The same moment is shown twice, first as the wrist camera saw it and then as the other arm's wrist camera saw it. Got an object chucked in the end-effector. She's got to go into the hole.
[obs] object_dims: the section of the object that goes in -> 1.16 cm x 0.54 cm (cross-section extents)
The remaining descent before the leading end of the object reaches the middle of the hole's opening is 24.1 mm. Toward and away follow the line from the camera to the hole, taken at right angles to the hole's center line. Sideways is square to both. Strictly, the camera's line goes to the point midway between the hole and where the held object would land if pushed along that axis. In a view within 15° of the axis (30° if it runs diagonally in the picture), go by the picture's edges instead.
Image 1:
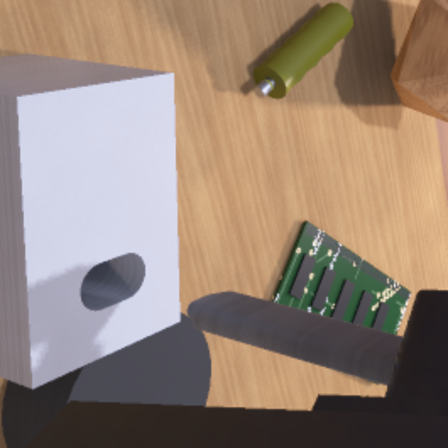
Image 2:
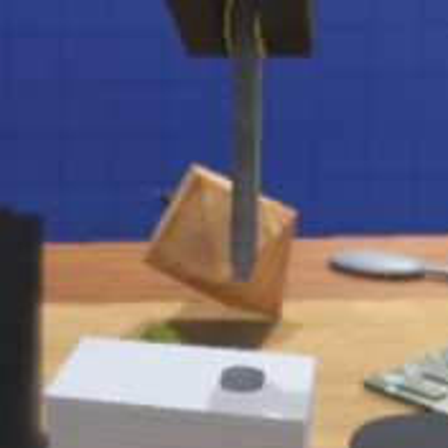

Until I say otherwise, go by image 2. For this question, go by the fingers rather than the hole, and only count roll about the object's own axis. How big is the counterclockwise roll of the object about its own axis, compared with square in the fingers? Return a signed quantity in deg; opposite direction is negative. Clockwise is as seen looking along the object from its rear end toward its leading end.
0.0
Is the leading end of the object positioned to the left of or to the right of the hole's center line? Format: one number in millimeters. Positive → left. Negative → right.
0.0
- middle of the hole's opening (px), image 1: (114, 281)
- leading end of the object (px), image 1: (200, 305)
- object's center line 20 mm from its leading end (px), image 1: (280, 328)
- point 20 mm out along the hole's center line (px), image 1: (185, 301)
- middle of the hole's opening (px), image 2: (242, 378)
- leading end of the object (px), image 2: (243, 277)
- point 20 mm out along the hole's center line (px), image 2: (243, 294)
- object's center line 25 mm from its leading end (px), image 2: (245, 167)
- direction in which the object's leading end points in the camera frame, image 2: [0.02, 0.98, 0.20]
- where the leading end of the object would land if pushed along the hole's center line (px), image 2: (242, 378)
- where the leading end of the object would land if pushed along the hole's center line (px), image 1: (114, 281)
